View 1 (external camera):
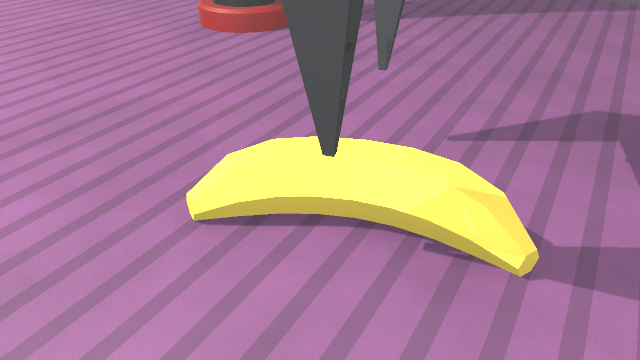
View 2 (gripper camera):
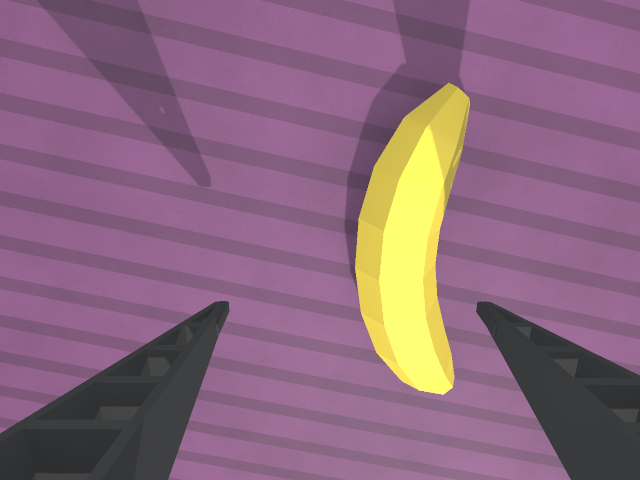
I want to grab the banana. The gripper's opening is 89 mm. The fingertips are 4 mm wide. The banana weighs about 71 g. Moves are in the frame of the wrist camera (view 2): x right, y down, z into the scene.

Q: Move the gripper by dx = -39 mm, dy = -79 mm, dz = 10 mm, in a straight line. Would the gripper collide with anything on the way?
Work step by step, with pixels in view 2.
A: Path of the gripper's tip: (352, 306) to (249, 97)
Height above the table: 40 mm to 6 mm
After 34 mm, a finger hits the banana at (433, 217).
Answer: Yes
